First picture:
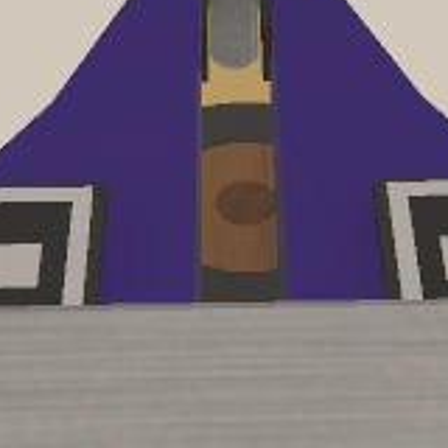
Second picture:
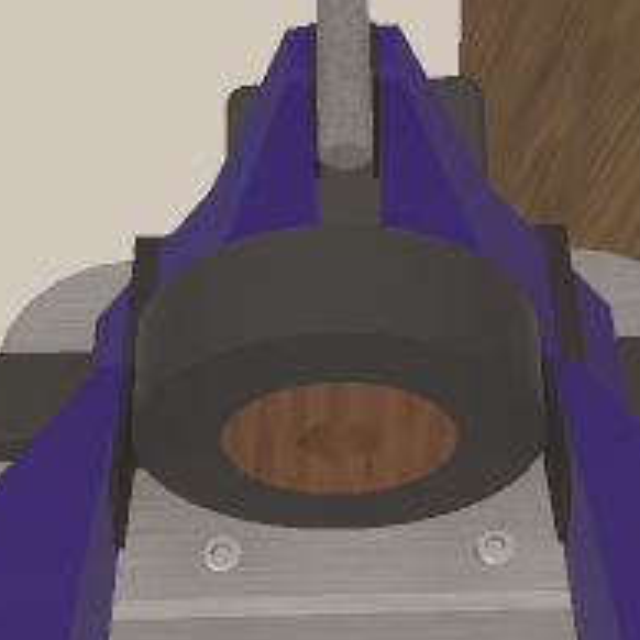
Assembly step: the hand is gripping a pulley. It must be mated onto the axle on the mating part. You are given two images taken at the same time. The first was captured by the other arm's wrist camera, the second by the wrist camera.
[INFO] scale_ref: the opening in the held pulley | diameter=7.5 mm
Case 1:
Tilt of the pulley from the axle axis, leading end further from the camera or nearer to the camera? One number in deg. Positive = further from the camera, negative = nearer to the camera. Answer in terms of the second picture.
2

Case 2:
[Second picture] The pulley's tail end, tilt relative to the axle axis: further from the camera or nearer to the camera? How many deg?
2° nearer

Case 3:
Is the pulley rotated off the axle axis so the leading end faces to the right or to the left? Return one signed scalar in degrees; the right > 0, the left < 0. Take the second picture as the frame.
0

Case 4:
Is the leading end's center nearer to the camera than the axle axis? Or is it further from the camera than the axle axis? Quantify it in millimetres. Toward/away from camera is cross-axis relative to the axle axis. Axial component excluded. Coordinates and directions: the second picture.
3.0 mm further

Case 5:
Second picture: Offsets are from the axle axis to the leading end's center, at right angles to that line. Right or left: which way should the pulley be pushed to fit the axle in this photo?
It should be pushed to the right.

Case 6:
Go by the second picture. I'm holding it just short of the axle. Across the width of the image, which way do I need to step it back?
To the right.
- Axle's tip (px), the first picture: x=234, y=57
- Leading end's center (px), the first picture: x=246, y=202
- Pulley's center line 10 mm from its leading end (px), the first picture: x=246, y=265
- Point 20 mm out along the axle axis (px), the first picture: x=236, y=194
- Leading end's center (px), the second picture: x=337, y=333
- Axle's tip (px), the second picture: x=345, y=156
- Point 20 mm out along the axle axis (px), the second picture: x=349, y=329
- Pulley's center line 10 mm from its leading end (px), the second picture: x=339, y=426
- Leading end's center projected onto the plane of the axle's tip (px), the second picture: x=335, y=174
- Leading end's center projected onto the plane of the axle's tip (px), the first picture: x=245, y=73
